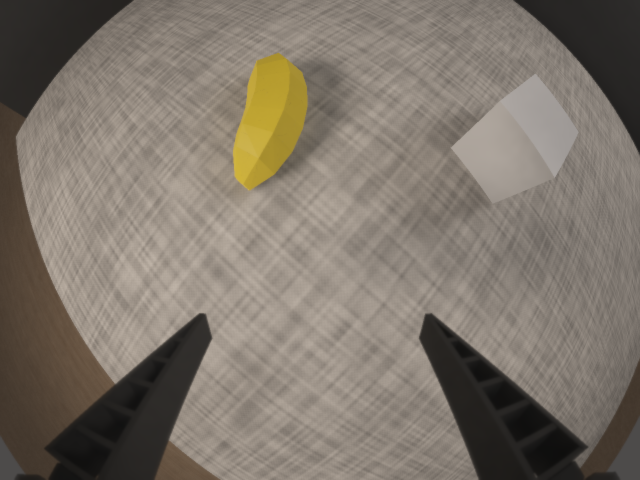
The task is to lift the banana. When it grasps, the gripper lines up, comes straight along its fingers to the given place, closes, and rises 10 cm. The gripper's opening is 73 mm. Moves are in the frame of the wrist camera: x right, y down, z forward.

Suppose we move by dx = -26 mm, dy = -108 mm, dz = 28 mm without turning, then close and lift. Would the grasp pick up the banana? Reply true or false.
false

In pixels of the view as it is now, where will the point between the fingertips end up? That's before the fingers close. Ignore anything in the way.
(264, 81)
